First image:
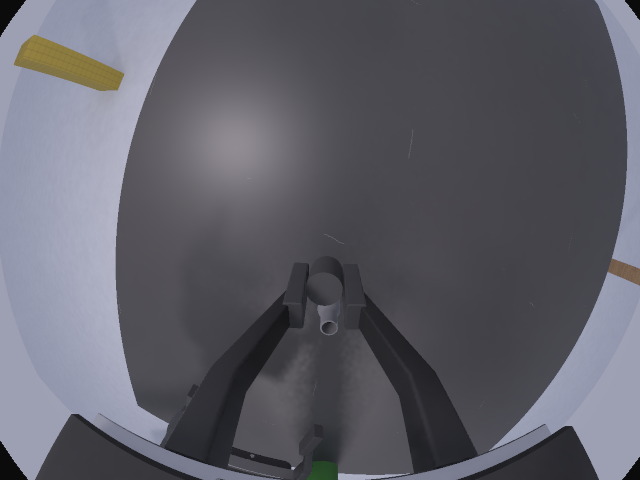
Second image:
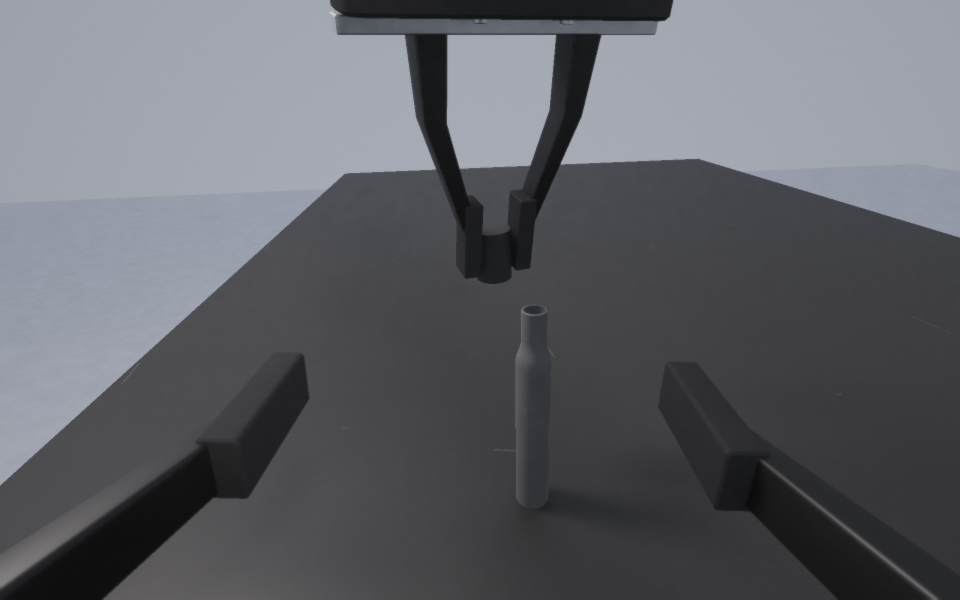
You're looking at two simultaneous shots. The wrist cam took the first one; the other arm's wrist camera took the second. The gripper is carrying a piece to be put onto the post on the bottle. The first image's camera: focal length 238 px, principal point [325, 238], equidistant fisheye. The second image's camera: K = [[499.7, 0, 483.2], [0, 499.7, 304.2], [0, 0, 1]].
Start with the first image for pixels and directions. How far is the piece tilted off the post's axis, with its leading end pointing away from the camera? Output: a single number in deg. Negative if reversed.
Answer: -2
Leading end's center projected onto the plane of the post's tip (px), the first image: [326, 269]
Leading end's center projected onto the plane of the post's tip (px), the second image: [494, 280]
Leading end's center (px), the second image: [494, 276]
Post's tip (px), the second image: [534, 309]
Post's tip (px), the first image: [329, 328]
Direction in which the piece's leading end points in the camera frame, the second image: [0.06, 0.89, 0.46]
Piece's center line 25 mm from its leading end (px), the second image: [491, 229]
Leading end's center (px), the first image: [326, 270]
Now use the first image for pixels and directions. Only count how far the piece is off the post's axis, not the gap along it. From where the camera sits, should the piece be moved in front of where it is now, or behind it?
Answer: behind
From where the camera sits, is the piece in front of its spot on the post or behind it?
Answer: in front
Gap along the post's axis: 2.0 mm
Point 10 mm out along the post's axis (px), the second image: [534, 288]
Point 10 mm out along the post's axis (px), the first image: [329, 336]
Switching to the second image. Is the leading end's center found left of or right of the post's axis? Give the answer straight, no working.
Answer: Left
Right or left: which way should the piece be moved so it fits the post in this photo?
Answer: right
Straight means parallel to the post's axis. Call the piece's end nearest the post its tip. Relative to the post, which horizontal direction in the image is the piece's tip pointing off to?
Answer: Right
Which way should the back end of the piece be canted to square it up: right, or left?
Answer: It should be canted right.
